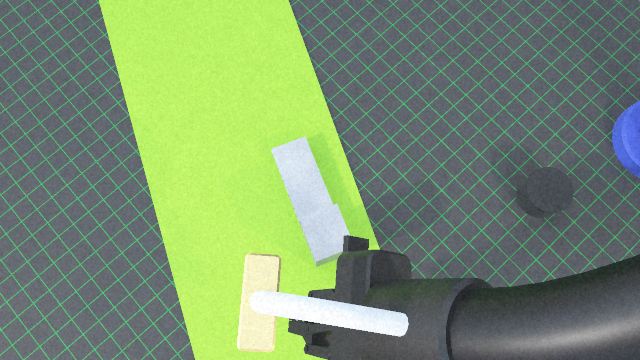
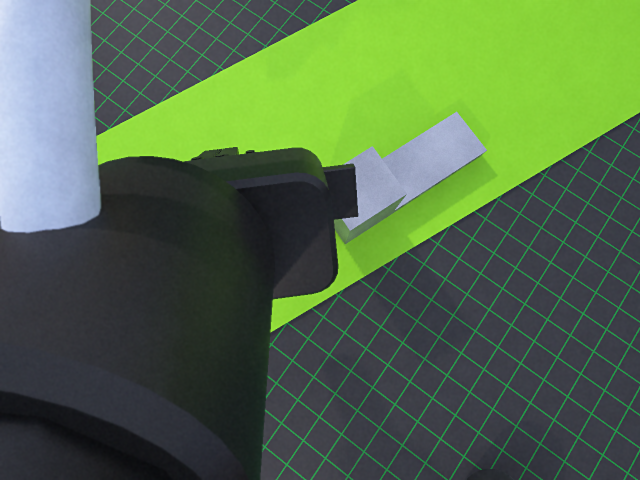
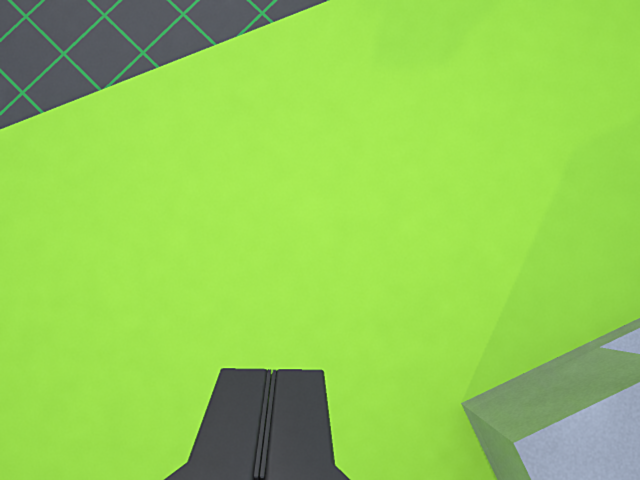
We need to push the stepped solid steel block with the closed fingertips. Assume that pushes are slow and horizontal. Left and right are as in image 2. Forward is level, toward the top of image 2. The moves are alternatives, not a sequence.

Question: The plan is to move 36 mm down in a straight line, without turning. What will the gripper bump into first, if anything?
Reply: Nothing

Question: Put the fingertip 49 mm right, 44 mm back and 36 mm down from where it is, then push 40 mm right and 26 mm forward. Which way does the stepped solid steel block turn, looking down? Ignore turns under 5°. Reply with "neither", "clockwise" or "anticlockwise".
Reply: anticlockwise
